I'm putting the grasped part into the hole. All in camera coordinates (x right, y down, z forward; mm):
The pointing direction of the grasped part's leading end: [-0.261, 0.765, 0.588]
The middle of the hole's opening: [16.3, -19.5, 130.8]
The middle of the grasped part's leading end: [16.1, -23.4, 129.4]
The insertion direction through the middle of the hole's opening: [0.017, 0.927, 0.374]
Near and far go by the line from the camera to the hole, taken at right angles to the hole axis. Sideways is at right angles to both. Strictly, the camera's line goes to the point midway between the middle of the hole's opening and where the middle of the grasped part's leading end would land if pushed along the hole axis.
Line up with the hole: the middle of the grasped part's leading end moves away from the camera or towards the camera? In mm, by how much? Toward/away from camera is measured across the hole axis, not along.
0 mm
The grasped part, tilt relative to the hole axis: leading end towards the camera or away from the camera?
Away
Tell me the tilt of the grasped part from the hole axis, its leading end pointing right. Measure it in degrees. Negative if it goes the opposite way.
-18
